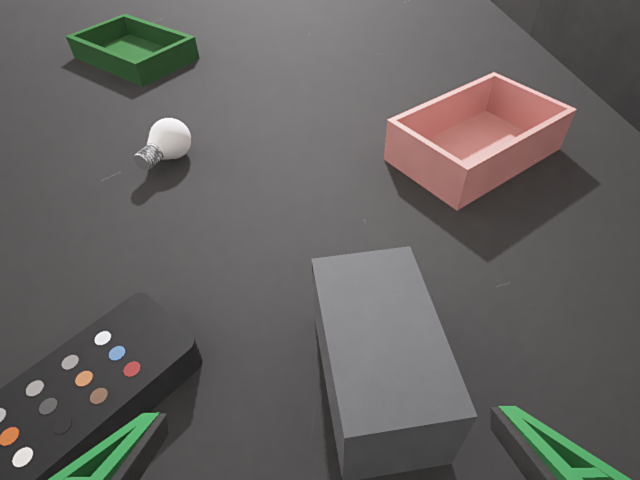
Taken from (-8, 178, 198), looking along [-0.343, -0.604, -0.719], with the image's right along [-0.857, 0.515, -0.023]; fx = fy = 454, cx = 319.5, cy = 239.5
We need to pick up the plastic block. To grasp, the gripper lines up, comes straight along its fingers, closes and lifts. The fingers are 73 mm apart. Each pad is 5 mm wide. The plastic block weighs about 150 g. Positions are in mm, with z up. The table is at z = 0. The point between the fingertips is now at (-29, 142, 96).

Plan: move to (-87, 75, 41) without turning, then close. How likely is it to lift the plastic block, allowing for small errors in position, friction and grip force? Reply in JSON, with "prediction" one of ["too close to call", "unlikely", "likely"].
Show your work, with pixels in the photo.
Open fingertips: (280, 278) and (444, 274)
Their height above the table: 41 mm
Way in: clear.
The fingers overlap it by 12 mm from their tips.
Width at the pads: 47 mm
Once gripped, the pads press on it about 10° from head-on.
Weight: about 150 g
Center of mass: (378, 356)
The pads can hold that.
Answer: {"prediction": "likely"}

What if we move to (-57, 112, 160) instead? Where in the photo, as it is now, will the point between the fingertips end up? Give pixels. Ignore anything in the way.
(369, 65)

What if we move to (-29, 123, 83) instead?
(293, 383)

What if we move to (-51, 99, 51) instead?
(319, 341)

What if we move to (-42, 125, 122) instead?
(338, 275)

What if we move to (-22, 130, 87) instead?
(281, 411)

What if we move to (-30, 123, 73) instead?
(299, 395)

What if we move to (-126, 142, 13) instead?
(522, 380)
